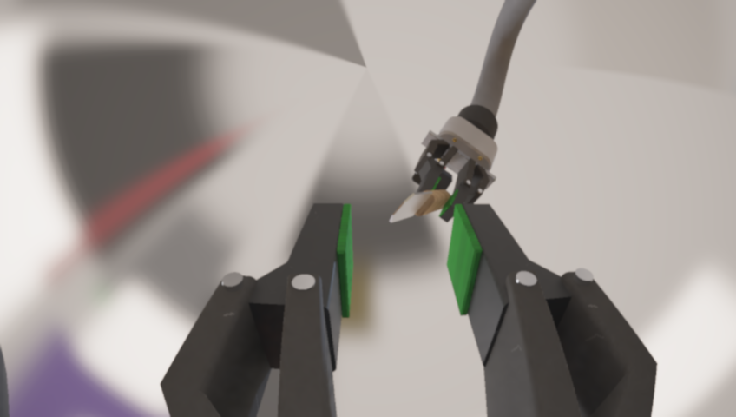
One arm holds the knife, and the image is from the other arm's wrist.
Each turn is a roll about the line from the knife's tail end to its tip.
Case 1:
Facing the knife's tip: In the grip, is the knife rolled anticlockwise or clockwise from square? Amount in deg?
5.8° clockwise

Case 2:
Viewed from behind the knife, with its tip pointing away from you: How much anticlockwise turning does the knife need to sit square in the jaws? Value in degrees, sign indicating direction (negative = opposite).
-5.8

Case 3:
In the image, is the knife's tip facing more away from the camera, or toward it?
Toward

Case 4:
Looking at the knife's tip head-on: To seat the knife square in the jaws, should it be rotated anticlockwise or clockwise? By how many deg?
5.8° anticlockwise

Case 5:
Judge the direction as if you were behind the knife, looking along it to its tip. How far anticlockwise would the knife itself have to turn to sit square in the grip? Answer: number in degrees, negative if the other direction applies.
-5.8
